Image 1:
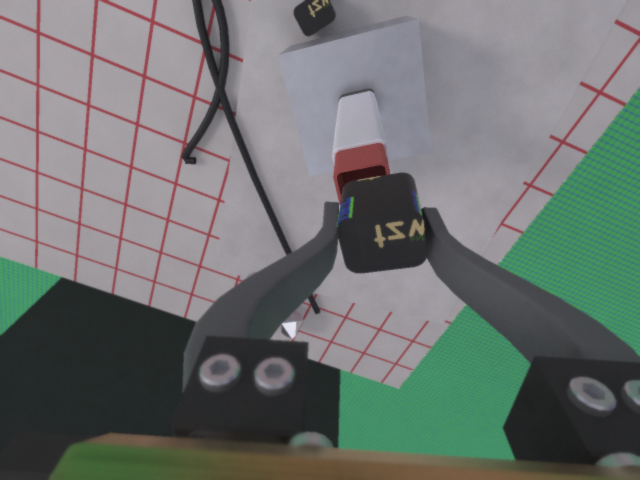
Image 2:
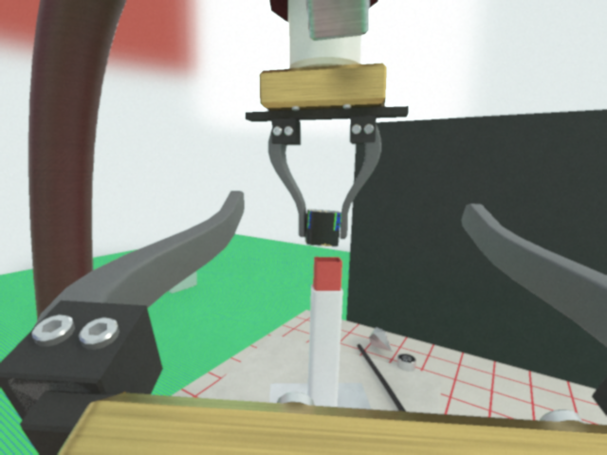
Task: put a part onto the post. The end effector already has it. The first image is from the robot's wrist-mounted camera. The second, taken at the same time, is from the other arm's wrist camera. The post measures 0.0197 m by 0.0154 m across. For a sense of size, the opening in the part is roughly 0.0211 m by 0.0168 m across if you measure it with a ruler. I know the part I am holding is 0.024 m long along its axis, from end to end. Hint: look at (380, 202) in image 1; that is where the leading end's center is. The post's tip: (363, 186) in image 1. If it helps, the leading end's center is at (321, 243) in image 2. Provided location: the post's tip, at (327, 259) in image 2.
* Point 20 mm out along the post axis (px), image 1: (365, 212)
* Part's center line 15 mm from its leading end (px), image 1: (381, 226)
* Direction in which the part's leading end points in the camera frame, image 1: [0.11, -0.54, 0.83]
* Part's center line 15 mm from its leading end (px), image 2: (323, 223)
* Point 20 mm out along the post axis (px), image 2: (329, 232)
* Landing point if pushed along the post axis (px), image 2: (320, 258)
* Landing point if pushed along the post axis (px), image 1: (378, 189)

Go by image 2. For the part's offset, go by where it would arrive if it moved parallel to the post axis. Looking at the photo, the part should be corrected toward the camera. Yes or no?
Yes

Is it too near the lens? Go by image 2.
No

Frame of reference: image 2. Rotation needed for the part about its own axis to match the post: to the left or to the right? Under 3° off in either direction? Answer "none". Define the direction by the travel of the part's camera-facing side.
none

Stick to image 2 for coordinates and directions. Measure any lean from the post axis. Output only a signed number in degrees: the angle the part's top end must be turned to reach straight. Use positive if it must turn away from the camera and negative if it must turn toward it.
-2

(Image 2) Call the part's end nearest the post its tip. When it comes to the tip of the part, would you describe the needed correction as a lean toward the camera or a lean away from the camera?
Away

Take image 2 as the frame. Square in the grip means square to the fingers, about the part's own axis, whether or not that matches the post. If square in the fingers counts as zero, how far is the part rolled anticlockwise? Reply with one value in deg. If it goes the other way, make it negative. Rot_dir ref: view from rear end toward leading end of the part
16

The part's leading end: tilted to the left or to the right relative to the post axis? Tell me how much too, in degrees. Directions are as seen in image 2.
3° left

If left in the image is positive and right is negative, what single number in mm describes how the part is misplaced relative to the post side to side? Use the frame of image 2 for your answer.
+5.3 mm
